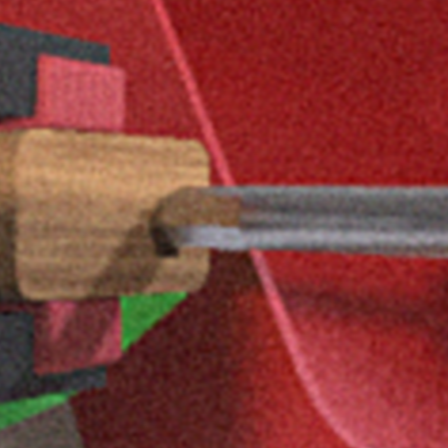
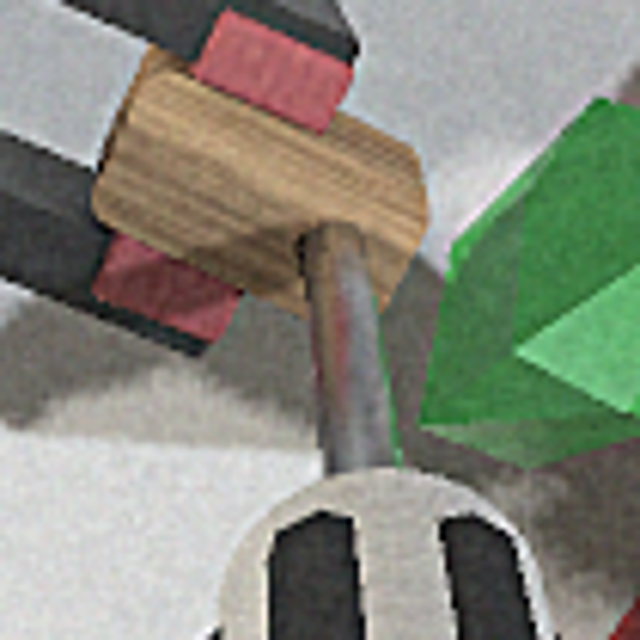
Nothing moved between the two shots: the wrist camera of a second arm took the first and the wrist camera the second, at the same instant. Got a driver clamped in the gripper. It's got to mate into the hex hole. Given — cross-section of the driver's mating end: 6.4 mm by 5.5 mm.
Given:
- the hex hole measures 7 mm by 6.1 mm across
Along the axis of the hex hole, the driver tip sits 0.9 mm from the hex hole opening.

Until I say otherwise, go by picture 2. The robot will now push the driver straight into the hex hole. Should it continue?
No. Turn the driver 17° clockwise, as seen from its rear end. Shift the driver 0.8 mm left and 1.2 mm away from the camera. Then push it straight in.
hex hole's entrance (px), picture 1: (168, 228)
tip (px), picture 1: (175, 215)
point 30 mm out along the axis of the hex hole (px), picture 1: (431, 233)
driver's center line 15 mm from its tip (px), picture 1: (299, 219)
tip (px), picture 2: (335, 245)
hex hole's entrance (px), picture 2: (328, 255)
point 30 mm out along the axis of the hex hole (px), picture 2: (337, 366)
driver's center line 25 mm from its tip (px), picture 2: (346, 341)
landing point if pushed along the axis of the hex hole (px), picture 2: (334, 243)
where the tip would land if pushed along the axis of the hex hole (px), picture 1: (168, 215)
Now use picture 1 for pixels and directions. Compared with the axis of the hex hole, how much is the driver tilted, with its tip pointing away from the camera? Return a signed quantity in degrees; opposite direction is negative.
-1
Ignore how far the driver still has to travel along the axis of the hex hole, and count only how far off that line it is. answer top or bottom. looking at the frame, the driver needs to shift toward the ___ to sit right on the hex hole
bottom
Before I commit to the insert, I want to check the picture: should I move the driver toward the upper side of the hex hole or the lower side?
Move it toward the lower side in the picture.
